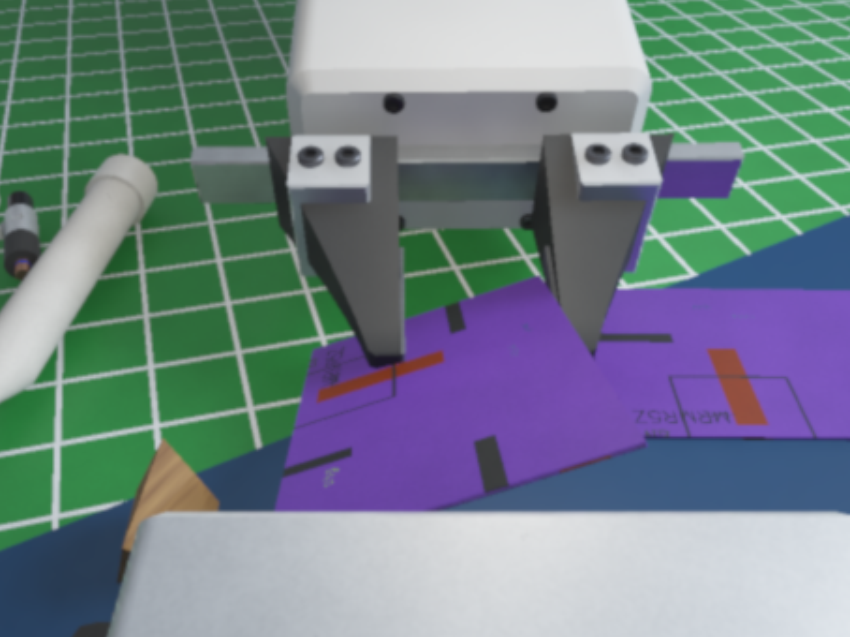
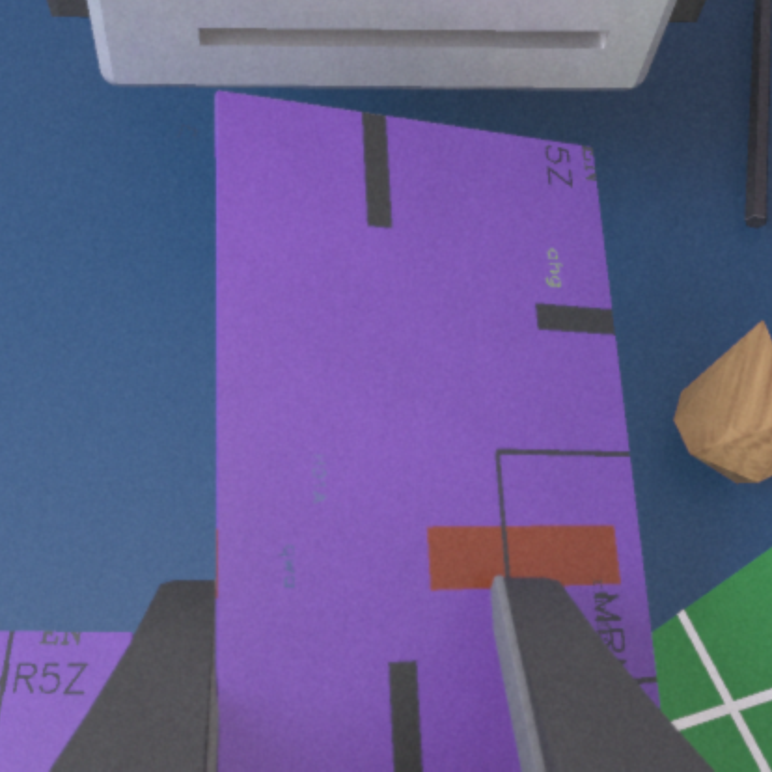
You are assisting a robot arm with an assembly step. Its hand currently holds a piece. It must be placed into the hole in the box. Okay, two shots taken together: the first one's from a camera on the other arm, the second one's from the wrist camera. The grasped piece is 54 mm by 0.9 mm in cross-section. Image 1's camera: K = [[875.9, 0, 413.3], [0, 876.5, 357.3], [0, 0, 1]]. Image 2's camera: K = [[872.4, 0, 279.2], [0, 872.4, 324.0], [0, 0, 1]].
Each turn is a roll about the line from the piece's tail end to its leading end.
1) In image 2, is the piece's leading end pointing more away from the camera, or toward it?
away
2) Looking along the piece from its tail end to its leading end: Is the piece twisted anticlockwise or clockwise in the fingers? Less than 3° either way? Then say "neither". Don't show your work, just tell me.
clockwise
